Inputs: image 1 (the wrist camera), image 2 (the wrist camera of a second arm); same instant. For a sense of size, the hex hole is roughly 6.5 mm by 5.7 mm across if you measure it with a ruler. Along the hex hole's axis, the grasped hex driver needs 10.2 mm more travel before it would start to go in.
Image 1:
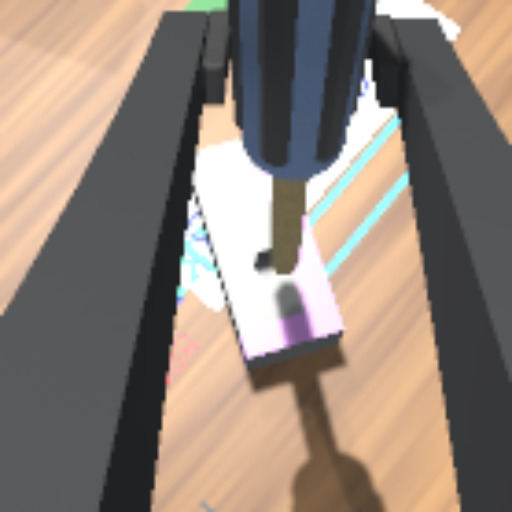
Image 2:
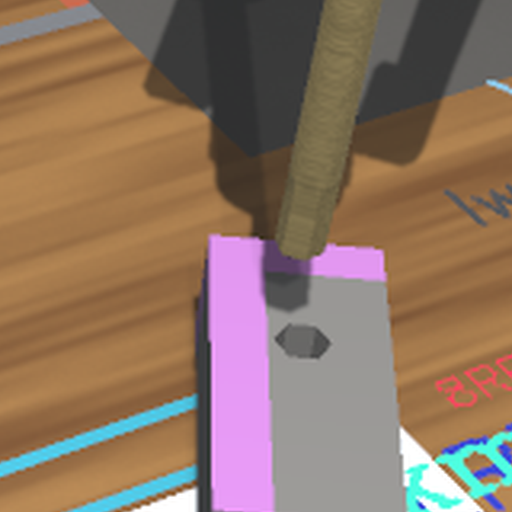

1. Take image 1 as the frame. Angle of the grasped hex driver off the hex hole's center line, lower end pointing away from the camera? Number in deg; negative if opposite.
3

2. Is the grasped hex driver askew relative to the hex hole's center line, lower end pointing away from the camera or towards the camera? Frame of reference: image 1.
Away

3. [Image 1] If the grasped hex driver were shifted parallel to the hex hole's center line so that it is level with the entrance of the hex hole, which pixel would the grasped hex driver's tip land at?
(282, 277)

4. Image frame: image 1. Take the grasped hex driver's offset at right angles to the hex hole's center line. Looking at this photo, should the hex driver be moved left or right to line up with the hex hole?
It should be moved left.

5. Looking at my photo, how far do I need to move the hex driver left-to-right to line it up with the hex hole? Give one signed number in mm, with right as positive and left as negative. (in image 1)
-3.1 mm

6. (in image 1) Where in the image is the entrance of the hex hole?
(269, 263)

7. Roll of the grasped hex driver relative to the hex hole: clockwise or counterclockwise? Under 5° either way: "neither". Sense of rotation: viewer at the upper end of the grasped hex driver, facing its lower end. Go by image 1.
Clockwise

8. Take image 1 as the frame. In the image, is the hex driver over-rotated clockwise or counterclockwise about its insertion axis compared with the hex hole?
clockwise

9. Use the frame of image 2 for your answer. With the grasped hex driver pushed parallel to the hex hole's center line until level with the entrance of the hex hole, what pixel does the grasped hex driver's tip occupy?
(285, 318)

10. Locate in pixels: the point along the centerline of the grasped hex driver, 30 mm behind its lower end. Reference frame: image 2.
(351, 9)

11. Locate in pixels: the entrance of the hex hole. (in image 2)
(302, 341)

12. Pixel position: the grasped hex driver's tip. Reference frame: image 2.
(298, 248)

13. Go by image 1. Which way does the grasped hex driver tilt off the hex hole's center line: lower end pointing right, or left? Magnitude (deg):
Right, 1°

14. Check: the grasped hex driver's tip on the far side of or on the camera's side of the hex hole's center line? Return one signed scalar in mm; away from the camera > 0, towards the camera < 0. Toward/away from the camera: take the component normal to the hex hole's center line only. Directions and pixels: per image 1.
-2.7

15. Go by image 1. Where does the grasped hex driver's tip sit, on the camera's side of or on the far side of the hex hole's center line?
Camera's side

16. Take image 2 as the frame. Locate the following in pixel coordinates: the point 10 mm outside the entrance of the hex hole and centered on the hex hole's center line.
(316, 271)

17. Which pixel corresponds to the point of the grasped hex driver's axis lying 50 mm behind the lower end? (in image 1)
(290, 186)

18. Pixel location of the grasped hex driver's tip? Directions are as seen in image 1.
(284, 262)
